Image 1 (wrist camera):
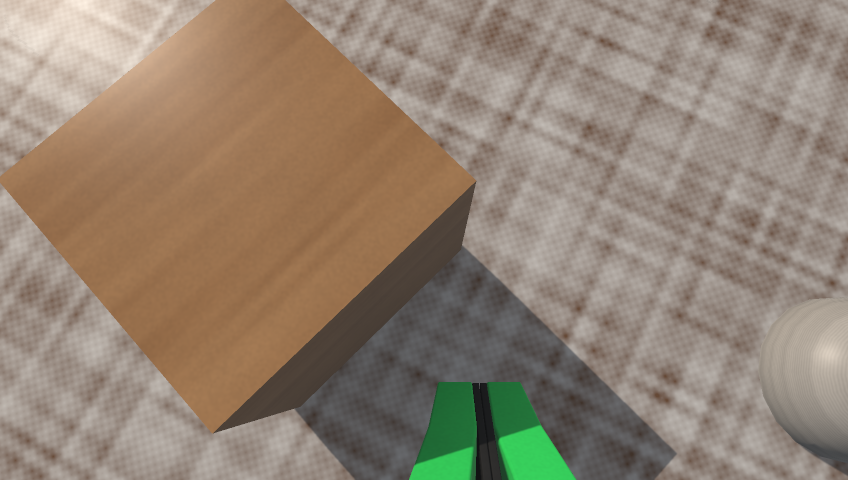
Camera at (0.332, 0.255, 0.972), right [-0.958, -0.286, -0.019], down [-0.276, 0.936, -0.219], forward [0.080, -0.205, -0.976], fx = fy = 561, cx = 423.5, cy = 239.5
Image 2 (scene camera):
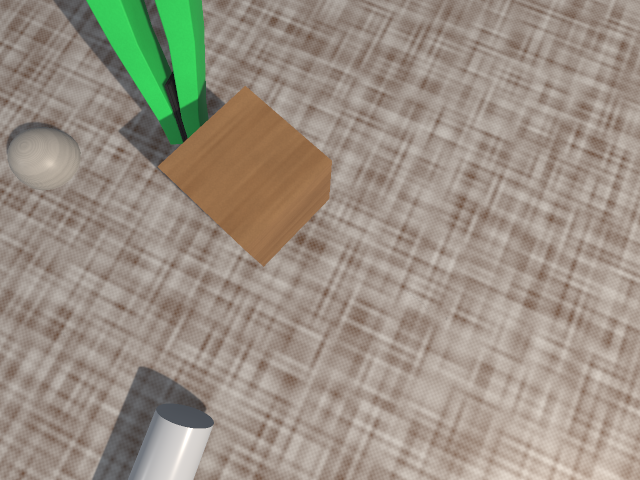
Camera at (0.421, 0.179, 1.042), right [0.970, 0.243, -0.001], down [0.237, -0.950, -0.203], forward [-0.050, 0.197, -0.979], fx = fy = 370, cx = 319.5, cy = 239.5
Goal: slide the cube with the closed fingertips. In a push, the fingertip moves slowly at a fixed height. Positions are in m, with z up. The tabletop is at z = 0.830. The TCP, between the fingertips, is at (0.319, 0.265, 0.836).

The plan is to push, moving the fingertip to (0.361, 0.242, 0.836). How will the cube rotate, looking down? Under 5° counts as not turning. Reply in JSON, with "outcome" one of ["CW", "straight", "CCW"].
{"outcome": "straight"}

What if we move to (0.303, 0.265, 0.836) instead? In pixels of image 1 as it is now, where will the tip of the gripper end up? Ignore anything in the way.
(543, 445)

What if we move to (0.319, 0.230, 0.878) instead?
(550, 246)

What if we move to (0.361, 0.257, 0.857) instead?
(296, 334)
